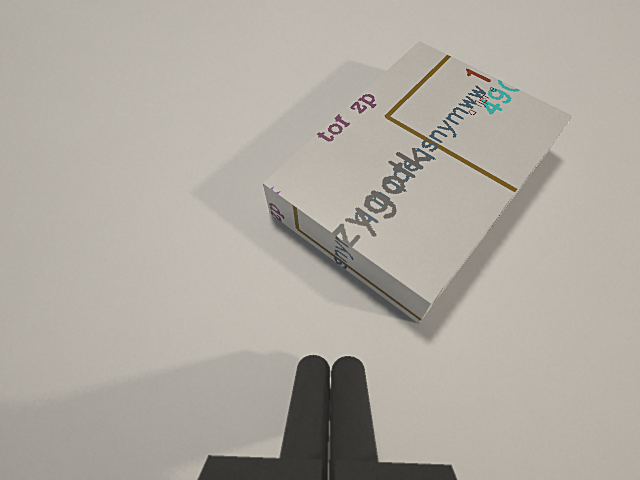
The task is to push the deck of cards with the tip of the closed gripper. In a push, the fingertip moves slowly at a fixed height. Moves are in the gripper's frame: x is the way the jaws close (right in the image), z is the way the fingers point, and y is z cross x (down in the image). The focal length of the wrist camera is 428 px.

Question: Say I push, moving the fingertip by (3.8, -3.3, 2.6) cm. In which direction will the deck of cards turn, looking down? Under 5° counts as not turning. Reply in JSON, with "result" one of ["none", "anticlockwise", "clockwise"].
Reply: {"result": "anticlockwise"}
